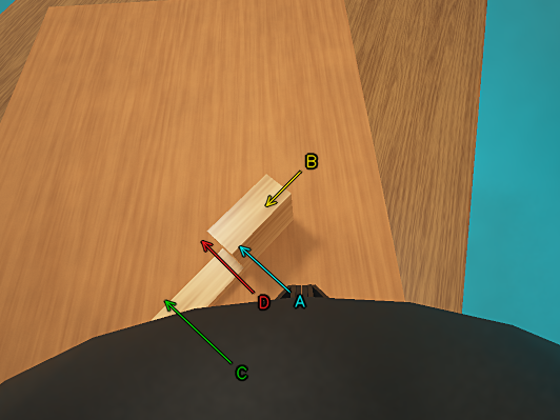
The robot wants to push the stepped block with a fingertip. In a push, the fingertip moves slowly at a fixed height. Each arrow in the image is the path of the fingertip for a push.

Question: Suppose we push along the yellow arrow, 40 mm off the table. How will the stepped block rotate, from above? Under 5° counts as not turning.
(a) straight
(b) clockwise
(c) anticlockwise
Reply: a
